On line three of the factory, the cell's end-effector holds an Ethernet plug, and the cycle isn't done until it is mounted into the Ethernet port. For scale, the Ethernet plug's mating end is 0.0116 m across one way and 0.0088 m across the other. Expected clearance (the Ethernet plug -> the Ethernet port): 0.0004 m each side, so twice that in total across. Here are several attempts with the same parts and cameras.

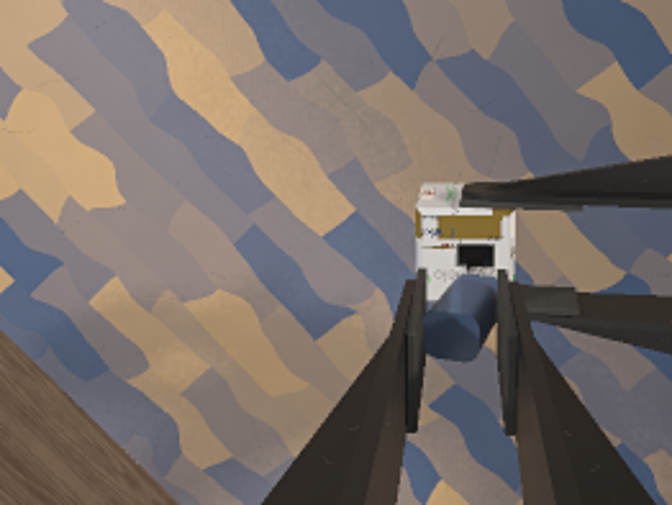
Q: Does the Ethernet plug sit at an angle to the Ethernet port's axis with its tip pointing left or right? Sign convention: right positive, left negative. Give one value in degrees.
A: +14

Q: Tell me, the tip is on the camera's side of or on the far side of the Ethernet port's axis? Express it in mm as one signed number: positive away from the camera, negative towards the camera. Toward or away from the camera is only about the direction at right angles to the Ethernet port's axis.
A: -2

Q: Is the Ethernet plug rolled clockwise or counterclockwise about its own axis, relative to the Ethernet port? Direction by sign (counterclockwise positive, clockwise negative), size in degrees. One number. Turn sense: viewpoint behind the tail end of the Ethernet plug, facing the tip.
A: 0

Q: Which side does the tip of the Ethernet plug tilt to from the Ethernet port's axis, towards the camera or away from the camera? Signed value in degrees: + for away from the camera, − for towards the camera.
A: +2

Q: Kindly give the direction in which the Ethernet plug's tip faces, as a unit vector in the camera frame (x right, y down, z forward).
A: [0.30, -0.20, 0.93]

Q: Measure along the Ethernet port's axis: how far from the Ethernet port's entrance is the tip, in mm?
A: Can't tell exactly at this size: roughly 8 to 32 mm. A closer look would help.

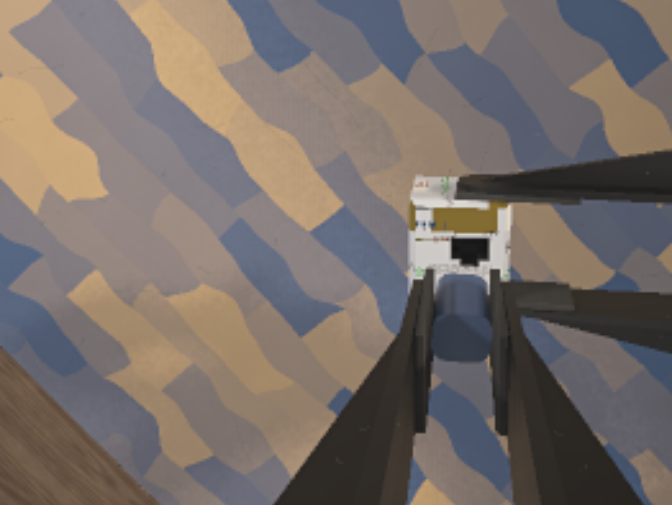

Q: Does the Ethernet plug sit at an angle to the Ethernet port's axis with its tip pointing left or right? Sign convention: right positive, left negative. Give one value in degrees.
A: +1

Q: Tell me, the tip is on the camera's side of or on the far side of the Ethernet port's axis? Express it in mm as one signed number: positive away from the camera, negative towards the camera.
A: +1

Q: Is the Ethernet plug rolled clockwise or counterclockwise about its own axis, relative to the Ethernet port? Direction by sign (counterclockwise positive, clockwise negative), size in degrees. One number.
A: -2

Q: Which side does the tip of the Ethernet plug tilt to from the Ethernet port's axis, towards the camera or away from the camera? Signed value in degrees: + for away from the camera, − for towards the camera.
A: 0

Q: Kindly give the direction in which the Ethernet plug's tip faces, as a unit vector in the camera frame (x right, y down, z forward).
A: [0.05, -0.21, 0.98]

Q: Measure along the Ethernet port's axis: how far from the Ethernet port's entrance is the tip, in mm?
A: Can't tell exactly at this size: roughly 3 to 27 mm. A closer look would help.

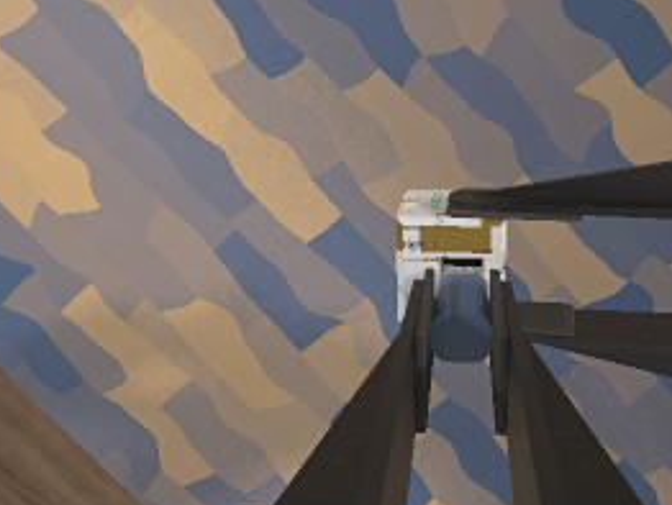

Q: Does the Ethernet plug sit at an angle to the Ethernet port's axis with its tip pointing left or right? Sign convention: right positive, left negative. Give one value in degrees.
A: 0

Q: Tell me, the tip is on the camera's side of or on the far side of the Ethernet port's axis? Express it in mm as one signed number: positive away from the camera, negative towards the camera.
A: 0

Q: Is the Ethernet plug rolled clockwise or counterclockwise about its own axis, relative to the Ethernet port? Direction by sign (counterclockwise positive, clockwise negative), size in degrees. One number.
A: 0

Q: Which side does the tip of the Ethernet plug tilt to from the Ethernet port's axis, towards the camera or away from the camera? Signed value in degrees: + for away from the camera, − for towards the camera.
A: 0

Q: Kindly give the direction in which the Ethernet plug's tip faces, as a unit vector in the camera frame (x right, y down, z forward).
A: [0.06, -0.21, 0.98]

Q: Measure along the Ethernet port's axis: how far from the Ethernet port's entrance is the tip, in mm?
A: 5 mm

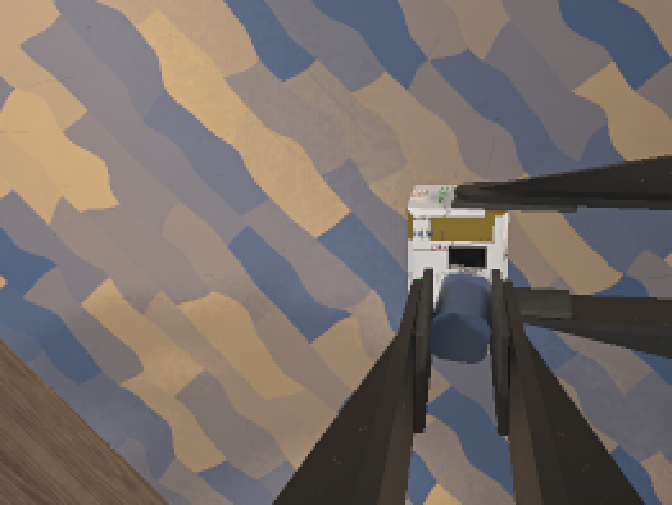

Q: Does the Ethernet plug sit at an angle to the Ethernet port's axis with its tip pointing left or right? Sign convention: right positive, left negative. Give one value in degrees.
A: +3

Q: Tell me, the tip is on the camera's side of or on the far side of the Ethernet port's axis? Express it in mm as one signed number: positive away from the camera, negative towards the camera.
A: -2

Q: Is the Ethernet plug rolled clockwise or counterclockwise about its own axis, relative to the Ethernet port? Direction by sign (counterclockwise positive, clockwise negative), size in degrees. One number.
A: -7

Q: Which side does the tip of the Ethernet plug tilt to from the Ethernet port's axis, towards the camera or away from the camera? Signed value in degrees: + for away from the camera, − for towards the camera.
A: 0

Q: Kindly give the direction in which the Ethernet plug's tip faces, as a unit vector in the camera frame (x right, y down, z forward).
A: [0.10, -0.21, 0.97]

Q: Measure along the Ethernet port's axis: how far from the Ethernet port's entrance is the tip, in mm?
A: Can't tell exactly at this size: roughly 4 to 28 mm. A closer look would help.

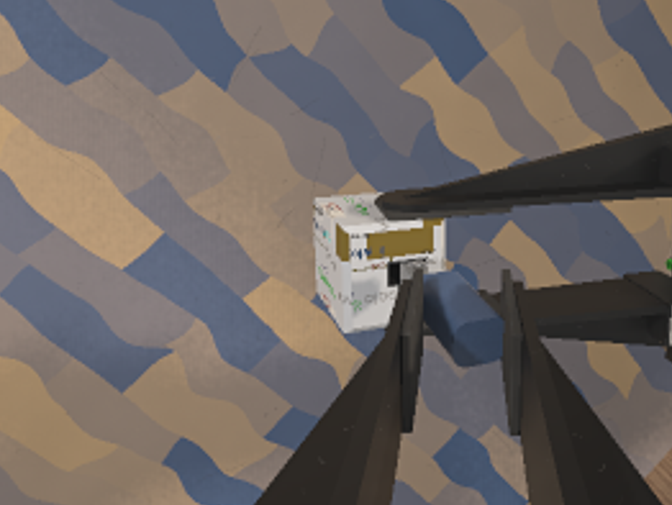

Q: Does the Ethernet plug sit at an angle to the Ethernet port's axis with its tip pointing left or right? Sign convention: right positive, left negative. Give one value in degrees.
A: +1

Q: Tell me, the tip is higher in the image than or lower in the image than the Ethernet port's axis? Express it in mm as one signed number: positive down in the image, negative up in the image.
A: -4

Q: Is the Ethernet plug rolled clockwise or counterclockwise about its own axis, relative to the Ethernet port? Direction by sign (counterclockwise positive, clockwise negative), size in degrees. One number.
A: +1

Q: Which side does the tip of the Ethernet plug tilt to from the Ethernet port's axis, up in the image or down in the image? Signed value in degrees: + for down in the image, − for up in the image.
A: -5

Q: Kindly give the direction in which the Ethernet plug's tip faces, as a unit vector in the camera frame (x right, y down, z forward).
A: [-0.35, -0.29, 0.89]

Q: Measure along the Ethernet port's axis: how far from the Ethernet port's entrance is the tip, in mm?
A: 10 mm

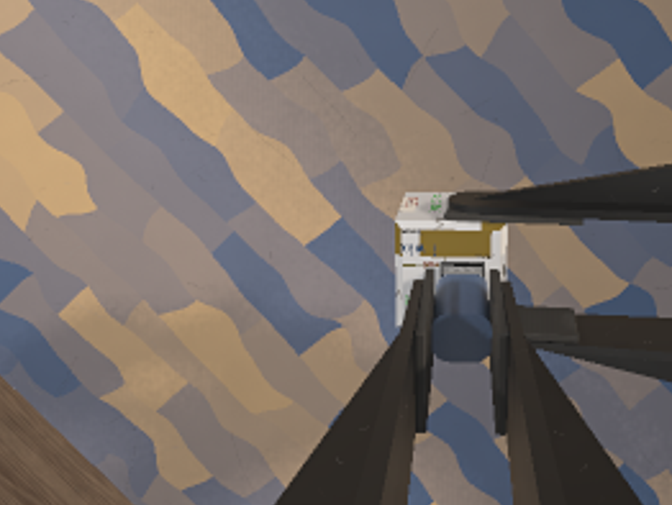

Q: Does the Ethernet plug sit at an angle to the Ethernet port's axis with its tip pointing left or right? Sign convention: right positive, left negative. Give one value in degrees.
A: 0

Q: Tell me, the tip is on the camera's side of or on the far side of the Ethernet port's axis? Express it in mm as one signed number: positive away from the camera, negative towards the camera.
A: 0

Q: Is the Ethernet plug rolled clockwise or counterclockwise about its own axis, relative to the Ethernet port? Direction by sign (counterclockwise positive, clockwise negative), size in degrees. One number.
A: 0

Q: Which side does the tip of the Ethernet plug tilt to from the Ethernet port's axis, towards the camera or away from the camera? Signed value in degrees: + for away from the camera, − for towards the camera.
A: 0

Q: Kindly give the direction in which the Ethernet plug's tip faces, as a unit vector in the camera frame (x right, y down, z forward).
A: [0.05, -0.21, 0.98]

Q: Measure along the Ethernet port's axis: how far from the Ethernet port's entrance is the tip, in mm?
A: 1 mm

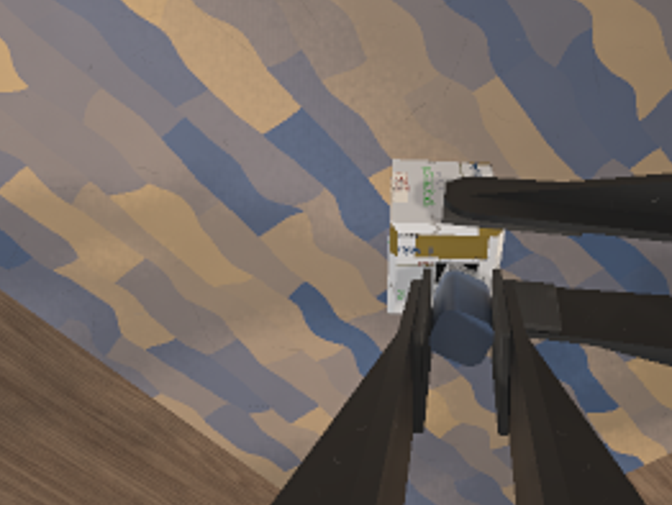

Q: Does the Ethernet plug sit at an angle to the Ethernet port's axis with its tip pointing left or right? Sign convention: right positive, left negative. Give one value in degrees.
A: +3

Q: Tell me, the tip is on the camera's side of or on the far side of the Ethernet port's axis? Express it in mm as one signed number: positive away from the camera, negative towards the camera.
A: 0

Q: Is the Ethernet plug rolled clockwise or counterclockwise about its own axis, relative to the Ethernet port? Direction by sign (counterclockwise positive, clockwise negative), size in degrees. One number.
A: -20

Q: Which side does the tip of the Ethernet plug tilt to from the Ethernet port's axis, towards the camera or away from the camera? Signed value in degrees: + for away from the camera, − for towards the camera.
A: +19

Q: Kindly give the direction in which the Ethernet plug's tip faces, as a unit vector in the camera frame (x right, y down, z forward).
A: [0.05, -0.21, 0.98]

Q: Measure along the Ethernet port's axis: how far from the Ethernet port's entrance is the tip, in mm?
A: 2 mm
